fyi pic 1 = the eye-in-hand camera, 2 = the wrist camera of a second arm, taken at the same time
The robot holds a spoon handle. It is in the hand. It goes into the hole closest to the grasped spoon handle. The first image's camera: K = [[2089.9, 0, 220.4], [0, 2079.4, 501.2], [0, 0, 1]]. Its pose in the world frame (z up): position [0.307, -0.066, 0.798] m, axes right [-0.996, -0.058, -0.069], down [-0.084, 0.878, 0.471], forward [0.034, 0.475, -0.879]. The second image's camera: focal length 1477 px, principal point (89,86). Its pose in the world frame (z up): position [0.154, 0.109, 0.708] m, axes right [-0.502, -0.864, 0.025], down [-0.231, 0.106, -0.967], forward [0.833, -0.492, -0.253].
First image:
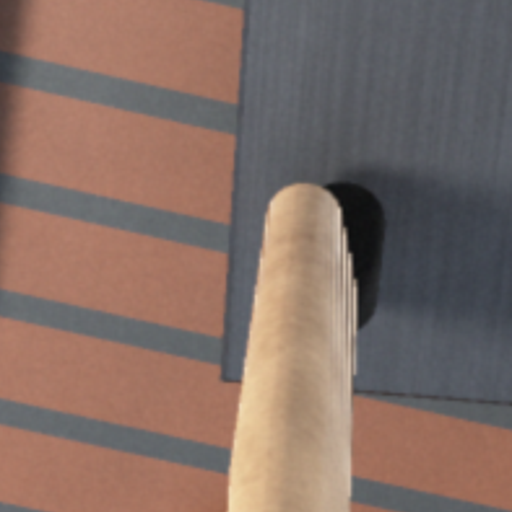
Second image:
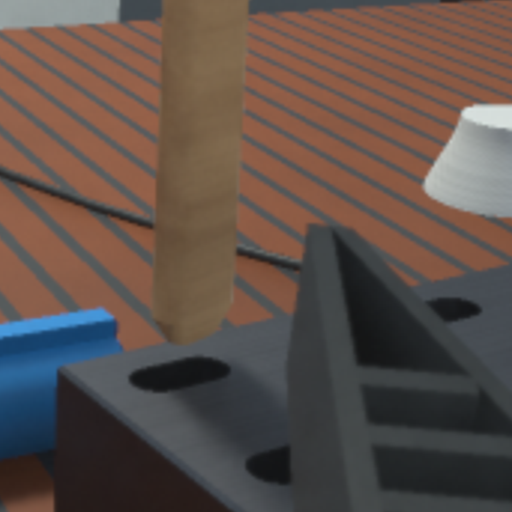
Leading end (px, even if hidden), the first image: (313,241)
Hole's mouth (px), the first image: (338,260)
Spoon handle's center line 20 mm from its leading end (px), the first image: (305,331)
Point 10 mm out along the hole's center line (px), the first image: (336,302)
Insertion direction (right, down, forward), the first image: [0.07, -0.47, 0.88]
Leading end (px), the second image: (191,334)
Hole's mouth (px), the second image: (179,373)
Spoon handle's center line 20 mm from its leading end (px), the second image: (197,196)
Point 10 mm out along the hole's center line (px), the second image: (182,305)
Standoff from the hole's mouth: 4.1 mm
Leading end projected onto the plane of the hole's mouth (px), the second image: (189,362)
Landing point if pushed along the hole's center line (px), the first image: (314,224)
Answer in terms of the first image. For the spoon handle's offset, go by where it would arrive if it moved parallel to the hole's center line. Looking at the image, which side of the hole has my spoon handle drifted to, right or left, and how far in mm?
Left, 2.4 mm
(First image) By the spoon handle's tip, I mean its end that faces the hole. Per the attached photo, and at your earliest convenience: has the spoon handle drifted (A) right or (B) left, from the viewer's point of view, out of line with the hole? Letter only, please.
B
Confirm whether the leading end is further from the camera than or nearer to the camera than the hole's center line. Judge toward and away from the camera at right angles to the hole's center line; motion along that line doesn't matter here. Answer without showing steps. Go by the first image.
Nearer
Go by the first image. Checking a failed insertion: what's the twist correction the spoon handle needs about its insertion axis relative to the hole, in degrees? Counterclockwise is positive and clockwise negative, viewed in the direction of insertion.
-16°
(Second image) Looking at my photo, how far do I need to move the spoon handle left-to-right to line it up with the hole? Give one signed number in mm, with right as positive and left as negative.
-1.3 mm
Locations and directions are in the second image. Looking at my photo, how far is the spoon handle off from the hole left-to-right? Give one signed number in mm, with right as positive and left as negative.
+1.3 mm
